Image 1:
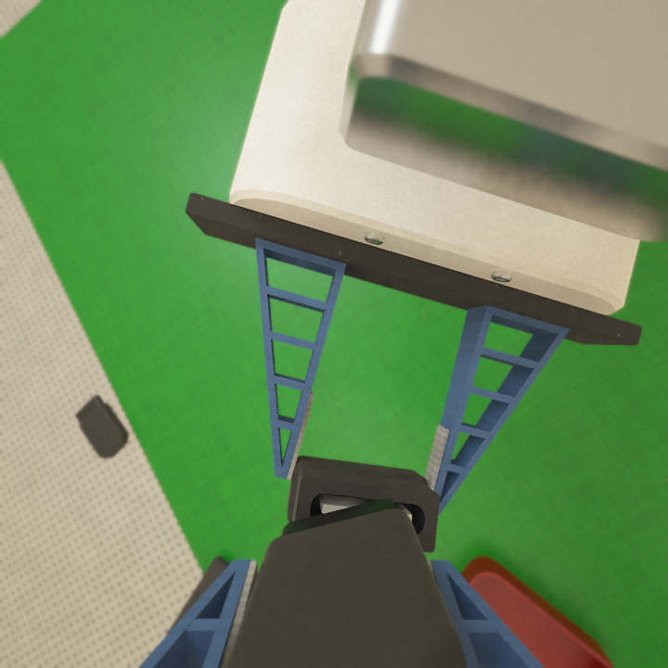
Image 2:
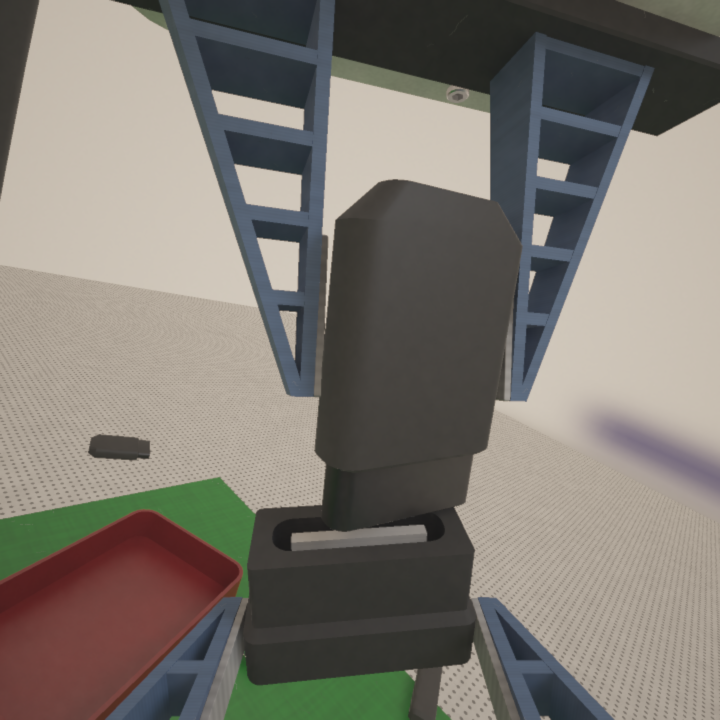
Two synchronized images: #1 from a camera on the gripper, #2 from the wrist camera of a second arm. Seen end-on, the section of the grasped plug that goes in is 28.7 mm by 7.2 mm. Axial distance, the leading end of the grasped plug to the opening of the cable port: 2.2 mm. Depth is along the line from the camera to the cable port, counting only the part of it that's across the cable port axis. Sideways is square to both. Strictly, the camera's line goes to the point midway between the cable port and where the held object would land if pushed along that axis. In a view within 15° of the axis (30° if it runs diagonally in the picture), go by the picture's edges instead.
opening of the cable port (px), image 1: (368, 514)
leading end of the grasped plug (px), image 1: (340, 524)
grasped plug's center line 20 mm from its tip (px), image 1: (340, 569)
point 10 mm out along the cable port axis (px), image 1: (376, 528)
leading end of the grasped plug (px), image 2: (397, 507)
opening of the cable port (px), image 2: (359, 529)
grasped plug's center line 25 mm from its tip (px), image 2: (416, 369)
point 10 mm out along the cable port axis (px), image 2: (360, 479)
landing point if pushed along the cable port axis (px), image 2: (397, 517)
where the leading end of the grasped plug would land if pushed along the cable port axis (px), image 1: (339, 521)

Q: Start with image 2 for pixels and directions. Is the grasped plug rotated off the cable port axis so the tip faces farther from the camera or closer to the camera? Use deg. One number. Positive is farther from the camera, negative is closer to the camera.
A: -7.6

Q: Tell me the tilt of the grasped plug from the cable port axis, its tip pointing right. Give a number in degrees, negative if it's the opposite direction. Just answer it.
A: -4.8

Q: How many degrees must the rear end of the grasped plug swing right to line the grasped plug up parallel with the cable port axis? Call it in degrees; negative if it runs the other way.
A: -4.8

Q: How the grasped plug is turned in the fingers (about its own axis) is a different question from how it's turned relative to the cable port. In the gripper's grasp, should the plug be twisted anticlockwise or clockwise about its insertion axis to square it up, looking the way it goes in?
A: Clockwise

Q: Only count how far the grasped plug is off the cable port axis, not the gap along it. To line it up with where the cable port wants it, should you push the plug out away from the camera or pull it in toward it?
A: Pull in

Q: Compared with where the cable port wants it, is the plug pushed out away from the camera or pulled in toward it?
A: Pushed out

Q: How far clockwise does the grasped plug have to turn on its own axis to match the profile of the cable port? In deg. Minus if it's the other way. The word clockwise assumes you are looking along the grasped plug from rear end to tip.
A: +22.7

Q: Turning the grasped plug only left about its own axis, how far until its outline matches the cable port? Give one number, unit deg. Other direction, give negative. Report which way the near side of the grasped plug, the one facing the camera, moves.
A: +22.7

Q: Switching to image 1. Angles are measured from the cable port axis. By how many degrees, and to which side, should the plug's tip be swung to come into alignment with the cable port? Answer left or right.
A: 8.8 degrees, left

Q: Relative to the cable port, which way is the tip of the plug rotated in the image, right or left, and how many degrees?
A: Right, 8.8 degrees
